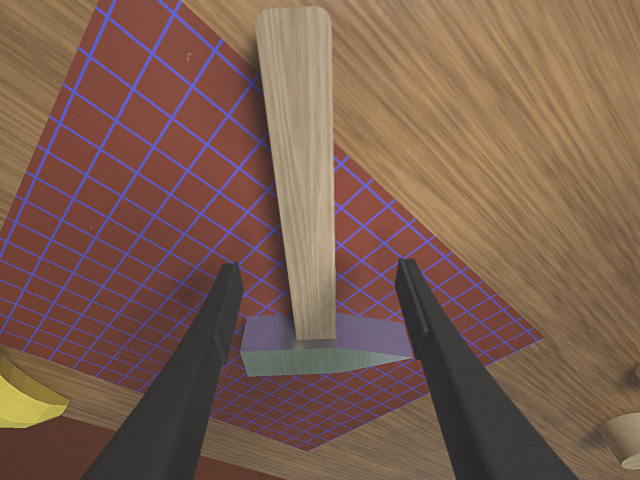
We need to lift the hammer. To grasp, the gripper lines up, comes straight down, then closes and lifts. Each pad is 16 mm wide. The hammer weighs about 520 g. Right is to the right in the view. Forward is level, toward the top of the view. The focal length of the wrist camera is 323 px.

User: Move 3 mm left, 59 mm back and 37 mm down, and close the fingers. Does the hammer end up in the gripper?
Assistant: Yes
